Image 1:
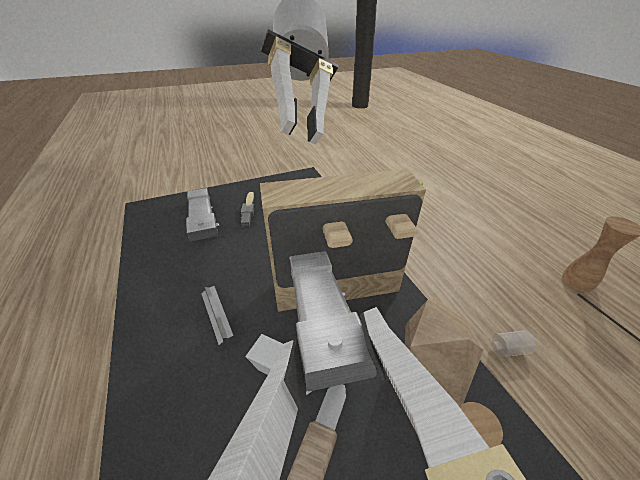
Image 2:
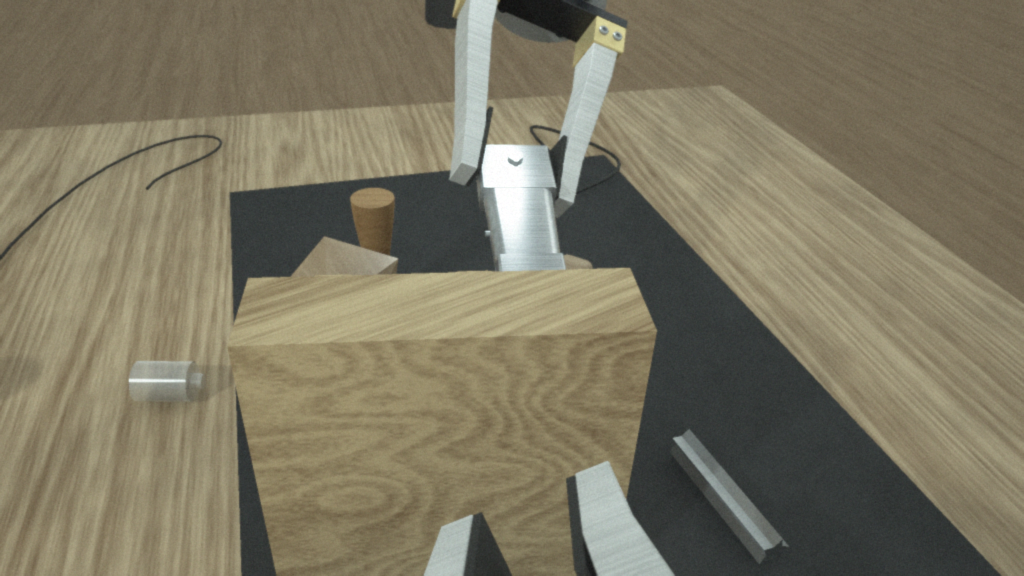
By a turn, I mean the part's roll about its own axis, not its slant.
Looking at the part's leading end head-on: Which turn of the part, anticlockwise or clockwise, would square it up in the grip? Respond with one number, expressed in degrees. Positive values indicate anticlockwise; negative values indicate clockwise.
-21

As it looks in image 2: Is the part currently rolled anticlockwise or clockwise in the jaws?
Anticlockwise
